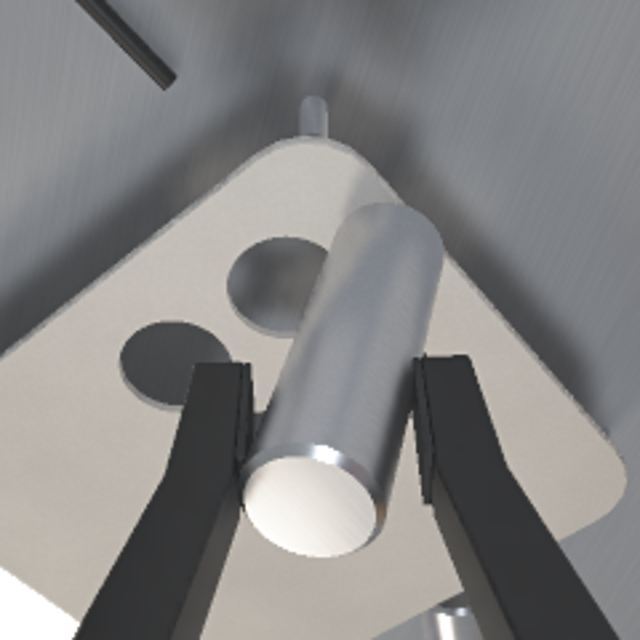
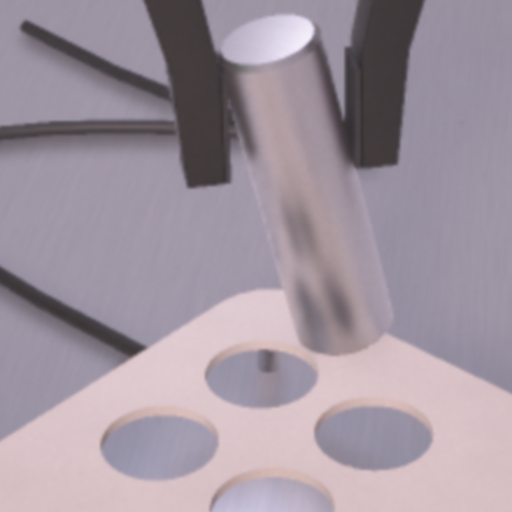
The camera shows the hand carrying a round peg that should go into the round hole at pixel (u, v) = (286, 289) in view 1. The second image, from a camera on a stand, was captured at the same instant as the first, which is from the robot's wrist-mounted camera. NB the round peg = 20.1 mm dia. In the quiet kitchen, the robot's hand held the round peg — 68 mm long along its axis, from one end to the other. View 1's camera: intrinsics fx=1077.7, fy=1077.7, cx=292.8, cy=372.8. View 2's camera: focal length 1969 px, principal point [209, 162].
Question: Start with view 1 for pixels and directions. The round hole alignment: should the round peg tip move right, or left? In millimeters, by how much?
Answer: left, 19 mm

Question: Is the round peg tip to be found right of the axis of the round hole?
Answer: yes

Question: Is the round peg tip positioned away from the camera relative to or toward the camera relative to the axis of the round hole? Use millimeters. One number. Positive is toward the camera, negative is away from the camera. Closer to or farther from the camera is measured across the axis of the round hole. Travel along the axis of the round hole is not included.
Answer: 9

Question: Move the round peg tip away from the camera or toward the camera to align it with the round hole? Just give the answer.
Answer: away

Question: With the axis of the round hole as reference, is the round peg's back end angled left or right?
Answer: left

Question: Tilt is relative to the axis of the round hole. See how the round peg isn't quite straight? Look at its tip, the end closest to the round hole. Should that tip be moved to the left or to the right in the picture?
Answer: Left
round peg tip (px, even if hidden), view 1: [389, 249]
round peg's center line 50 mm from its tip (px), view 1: [336, 421]
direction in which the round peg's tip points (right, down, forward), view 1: [0.22, -0.58, 0.78]
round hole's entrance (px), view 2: [261, 373]
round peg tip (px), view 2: [345, 327]
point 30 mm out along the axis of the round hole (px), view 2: [257, 246]
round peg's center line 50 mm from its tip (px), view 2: [289, 122]
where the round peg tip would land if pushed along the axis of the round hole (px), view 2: [345, 336]
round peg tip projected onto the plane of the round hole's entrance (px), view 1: [388, 243]

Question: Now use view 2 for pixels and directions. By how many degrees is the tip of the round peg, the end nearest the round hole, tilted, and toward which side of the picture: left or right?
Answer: 12° to the right
